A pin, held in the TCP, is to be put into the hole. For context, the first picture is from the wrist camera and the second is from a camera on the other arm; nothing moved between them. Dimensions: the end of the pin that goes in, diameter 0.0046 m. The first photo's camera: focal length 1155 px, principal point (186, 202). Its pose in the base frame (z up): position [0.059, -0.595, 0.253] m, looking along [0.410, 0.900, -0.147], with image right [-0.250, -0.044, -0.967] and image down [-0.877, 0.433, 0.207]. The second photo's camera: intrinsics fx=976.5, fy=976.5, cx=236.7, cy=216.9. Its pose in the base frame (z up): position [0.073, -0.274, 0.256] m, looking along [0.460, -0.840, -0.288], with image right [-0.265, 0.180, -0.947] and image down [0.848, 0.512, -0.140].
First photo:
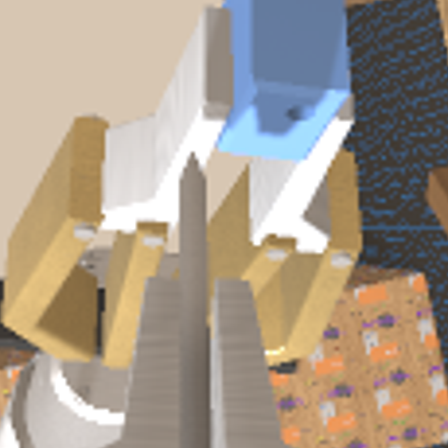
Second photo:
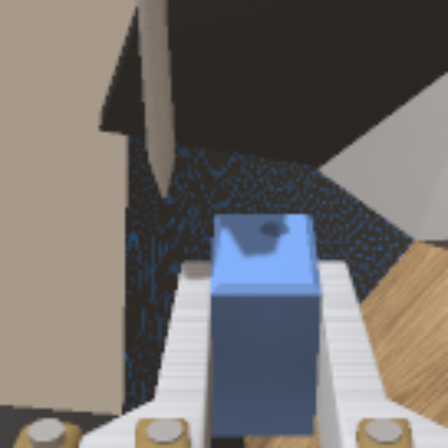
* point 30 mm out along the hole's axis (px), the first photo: (306, 267)
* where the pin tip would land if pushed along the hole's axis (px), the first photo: (192, 110)
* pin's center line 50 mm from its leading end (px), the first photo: (195, 388)
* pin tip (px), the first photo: (192, 152)
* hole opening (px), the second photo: (275, 229)
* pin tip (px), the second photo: (164, 197)
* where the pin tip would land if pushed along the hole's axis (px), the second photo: (166, 240)
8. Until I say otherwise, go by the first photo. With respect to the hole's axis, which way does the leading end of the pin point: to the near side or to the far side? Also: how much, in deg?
far side, 17°
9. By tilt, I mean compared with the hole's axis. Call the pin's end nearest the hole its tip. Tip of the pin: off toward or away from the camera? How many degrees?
Away, 17°
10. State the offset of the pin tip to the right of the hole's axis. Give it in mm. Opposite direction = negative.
-19.2
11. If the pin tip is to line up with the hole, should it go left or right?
right
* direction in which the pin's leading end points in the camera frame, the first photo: [0.00, -0.71, 0.70]
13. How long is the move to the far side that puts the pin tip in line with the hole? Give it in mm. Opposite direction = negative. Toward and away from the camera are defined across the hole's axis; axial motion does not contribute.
1.5
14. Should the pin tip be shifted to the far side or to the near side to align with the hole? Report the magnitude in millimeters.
far side, 1.5 mm
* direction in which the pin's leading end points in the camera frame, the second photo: [0.05, 0.97, 0.22]
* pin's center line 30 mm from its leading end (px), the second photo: (152, 15)
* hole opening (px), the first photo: (300, 113)
